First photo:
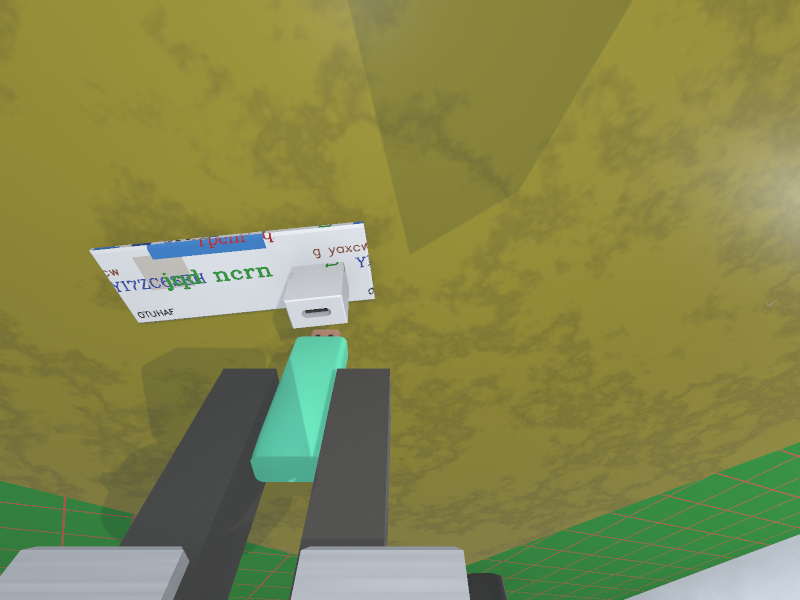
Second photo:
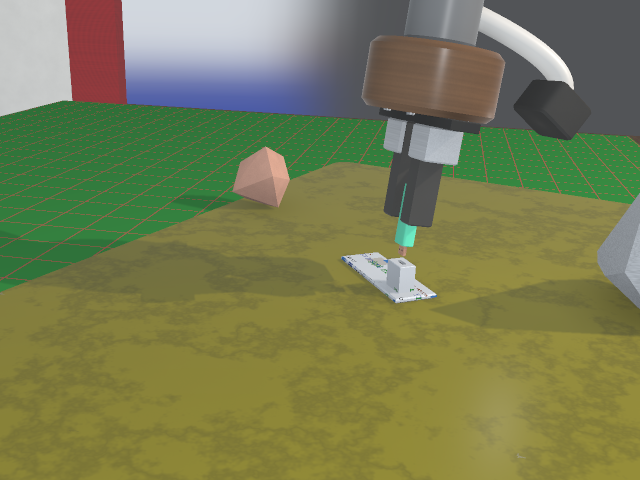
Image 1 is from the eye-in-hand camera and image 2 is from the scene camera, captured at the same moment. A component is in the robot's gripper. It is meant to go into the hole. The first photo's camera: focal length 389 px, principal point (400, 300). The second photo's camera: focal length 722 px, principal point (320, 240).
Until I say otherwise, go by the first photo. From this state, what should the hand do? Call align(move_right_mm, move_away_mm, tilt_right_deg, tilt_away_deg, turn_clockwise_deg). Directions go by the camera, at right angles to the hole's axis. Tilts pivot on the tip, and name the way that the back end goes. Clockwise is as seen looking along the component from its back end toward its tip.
align(-3.6, -1.3, 6, 8, -4)
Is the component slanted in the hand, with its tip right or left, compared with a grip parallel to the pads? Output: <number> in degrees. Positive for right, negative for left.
0
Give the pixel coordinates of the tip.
(326, 332)
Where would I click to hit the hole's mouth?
(316, 313)
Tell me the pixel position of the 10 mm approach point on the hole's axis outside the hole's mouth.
(313, 336)
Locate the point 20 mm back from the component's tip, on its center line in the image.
(313, 379)
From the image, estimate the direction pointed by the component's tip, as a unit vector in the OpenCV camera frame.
[0.00, -0.51, 0.86]
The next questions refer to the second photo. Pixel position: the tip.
(401, 254)
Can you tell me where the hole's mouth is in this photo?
(401, 262)
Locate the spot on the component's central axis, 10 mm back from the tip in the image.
(404, 239)
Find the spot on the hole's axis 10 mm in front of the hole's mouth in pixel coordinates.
(402, 247)
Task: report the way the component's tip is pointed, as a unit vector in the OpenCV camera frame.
[-0.15, 0.97, 0.20]
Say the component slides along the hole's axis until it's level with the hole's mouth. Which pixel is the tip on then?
(401, 264)
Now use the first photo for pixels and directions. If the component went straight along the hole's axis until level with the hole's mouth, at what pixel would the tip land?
(328, 317)
